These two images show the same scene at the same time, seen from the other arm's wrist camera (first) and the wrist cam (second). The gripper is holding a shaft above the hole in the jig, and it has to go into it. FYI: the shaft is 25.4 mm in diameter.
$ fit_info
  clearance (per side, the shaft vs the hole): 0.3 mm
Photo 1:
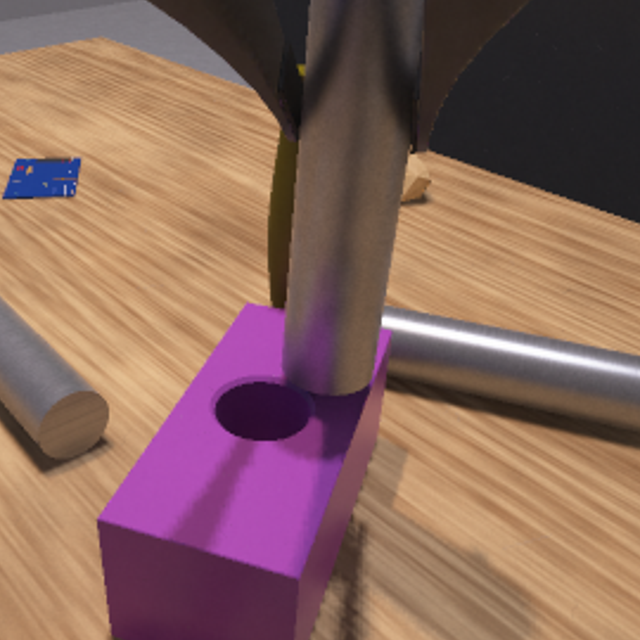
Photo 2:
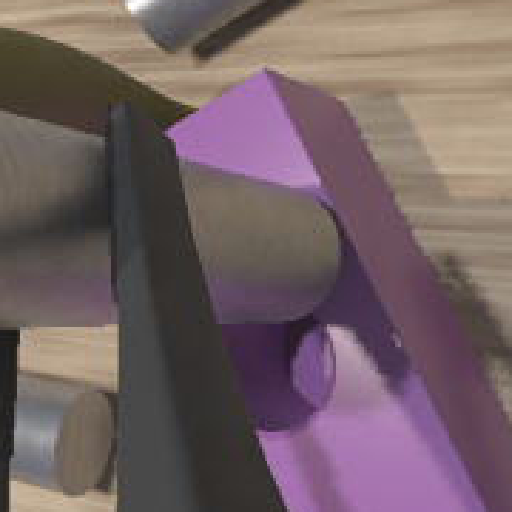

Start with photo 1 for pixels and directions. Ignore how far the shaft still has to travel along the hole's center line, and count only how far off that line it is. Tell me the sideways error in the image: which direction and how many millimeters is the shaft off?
Right, 16.9 mm

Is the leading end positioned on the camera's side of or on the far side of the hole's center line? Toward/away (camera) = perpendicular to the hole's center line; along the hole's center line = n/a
far side

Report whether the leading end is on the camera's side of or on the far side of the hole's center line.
far side

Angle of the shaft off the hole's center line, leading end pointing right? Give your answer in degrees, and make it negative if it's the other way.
-1
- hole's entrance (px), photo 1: (262, 406)
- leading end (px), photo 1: (327, 367)
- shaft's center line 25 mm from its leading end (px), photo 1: (336, 289)
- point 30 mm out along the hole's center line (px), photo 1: (266, 312)
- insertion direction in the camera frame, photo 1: [0.00, 0.83, 0.56]
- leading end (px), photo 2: (273, 253)
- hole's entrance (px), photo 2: (263, 362)
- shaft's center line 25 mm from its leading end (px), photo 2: (214, 246)
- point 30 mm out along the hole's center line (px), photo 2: (187, 370)
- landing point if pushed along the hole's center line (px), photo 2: (286, 254)
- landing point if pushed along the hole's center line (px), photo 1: (325, 383)

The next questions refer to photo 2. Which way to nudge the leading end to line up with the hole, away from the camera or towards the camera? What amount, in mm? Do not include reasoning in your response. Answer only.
5.6 mm away

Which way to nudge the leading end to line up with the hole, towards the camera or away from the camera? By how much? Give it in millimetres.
5.6 mm away
